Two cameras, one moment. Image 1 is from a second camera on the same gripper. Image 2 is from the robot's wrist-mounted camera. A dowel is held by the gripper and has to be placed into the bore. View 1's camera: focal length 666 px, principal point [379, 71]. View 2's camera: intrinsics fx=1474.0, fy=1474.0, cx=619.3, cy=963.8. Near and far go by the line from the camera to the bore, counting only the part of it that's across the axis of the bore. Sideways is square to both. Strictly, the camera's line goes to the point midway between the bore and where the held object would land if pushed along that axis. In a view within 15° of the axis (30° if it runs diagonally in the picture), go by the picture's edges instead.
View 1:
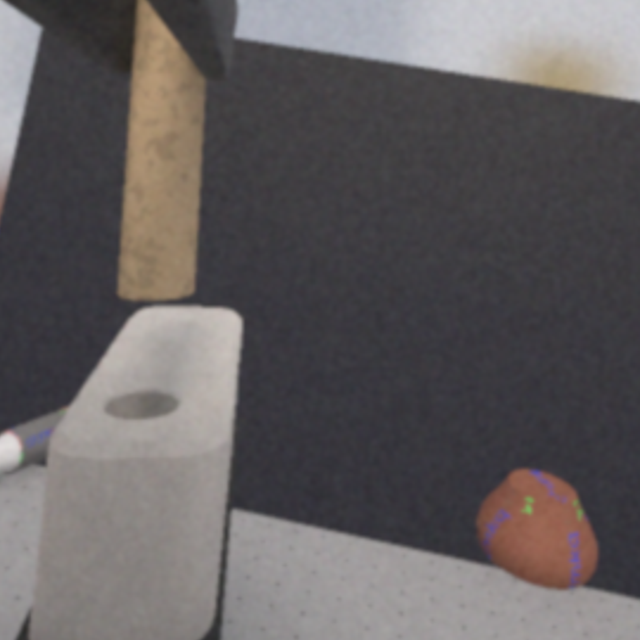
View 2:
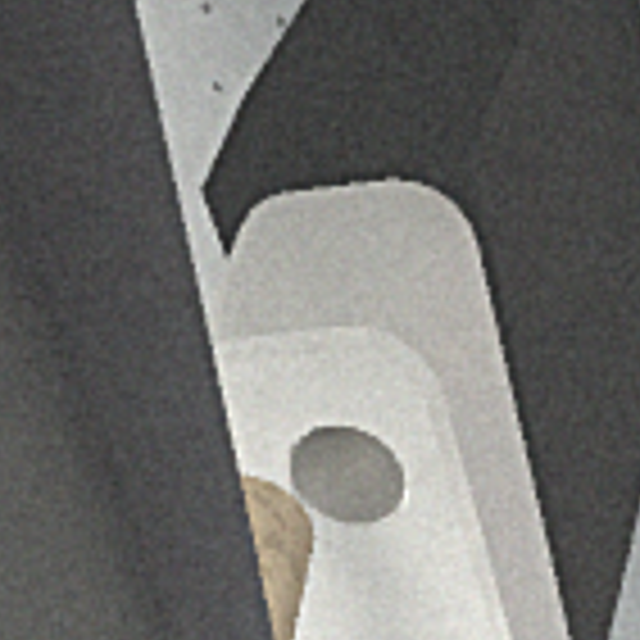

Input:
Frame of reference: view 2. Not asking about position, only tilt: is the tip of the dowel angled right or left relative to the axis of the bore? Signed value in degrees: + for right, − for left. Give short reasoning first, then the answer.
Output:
Tip at [250, 527]
10 mm back along its center line: [231, 604]
If it were straight, that would be at [225, 601]
The difference has a component of 5.8 px right
At about 12.21 px/mm, that's 5.8 / 12.21 = 0.5 mm
Its rear end leans asin(0.5 / 10) = 3° that way, so its tip points left
So: -3
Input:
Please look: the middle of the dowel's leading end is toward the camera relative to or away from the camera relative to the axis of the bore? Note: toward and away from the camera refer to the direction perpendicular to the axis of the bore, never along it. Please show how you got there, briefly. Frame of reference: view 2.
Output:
View 2: tip at [250, 527], bore at [346, 479]
View 1: tip at [156, 291], bore at [142, 403]
Let g be the gap along the axis, d the offset away from view 2's camera, and s the offset to the right in view 2
s ≈ -7.3 mm
In view 2 it looks 6.8 mm out along the axis: 0.62 g + 0.78 d + 0.03 s = 6.8
In view 1 it looks 15.8 mm out along the axis: 0.93 g + 0.29 d + 0.24 s = 15.8
Solving: g = 21.4 mm, d = -8.0 mm
So: Toward
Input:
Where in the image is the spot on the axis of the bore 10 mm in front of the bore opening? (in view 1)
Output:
[148, 342]
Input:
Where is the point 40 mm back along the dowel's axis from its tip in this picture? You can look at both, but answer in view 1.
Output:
[171, 41]
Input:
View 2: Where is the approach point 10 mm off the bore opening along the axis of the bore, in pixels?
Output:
[329, 541]
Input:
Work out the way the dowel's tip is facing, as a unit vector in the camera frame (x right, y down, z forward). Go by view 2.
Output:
[0.02, -0.83, 0.56]
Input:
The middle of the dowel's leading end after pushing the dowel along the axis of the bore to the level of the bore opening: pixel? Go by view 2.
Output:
[295, 389]
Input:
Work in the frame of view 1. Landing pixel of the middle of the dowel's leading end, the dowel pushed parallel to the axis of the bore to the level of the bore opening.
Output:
[143, 431]
